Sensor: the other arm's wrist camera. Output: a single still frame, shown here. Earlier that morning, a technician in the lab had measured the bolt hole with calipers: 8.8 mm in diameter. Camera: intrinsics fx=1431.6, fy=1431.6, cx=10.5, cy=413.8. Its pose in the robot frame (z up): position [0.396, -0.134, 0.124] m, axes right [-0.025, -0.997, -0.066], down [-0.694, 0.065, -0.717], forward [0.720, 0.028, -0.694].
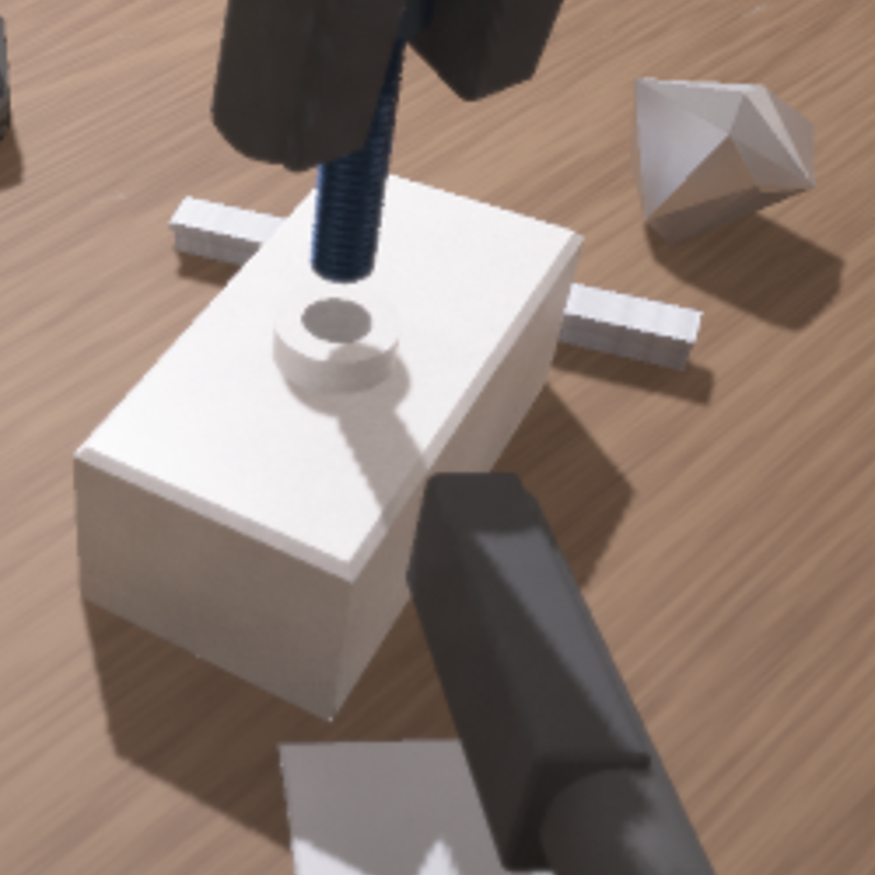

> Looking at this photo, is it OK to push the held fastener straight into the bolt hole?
Yes. It's lined up and straight, so guide it straight in.
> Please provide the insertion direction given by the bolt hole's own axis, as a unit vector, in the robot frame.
[0.00, 0.00, -1.00]
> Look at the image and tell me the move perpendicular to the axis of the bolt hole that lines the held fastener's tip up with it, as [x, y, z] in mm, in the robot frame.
[0.0, -0.2, 0.0]
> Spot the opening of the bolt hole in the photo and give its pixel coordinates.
(337, 320)
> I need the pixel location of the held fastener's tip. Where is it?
(341, 265)
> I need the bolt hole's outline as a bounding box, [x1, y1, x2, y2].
[301, 298, 373, 343]
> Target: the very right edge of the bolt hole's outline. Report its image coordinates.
(373, 324)
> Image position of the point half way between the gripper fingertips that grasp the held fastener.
(374, 81)
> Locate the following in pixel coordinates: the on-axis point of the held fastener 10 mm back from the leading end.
(349, 197)
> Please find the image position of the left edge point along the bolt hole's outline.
(301, 316)
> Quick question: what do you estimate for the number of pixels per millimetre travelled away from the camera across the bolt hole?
5.2
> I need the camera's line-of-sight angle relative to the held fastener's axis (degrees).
52.0
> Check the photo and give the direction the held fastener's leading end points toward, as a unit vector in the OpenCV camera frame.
[0.07, 0.72, 0.69]
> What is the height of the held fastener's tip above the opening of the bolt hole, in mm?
8.7
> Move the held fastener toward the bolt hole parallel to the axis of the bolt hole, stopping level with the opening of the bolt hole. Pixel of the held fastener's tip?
(335, 320)
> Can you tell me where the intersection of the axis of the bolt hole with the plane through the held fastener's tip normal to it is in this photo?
(343, 265)
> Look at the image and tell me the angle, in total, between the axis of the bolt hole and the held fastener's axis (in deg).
0.0
